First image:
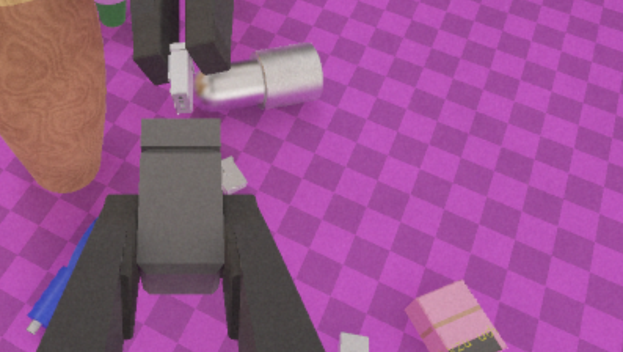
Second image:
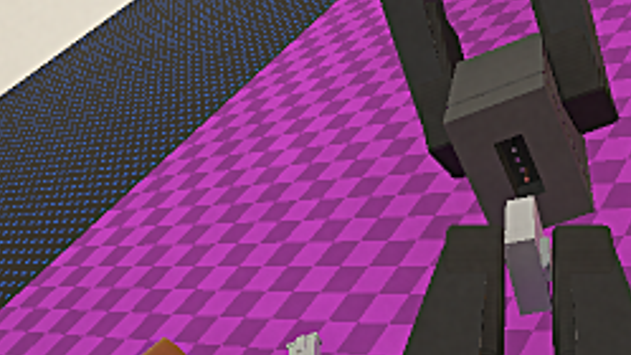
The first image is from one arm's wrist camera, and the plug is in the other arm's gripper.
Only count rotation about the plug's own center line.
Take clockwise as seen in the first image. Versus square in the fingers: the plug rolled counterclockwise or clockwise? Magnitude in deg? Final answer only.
Clockwise, 13°

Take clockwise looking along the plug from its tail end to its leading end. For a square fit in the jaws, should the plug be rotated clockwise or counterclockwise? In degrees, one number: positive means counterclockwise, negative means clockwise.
-13

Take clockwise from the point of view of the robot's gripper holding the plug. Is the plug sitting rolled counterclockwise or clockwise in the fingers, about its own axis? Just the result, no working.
Counterclockwise

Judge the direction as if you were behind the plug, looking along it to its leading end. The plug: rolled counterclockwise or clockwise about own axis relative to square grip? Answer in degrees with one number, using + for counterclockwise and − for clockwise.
+13
